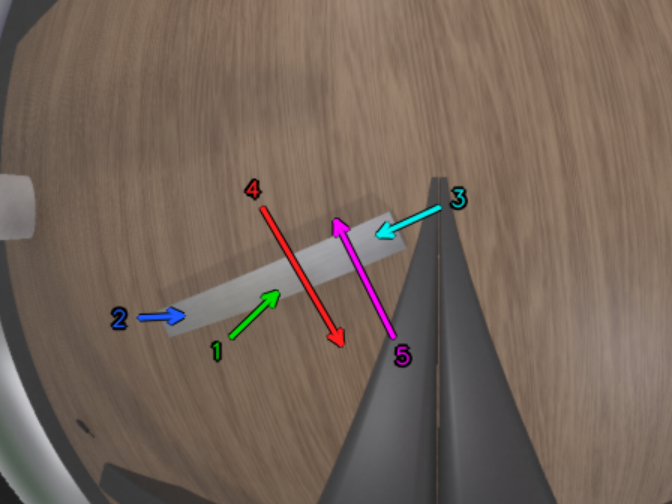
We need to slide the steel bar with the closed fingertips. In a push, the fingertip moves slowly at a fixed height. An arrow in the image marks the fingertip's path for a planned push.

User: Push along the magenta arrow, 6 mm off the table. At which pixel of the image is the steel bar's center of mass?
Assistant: (258, 287)

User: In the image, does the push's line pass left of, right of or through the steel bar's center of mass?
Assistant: Right of it

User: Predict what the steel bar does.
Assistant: It slides, and turns counterclockwise by about 15° (seen from above).
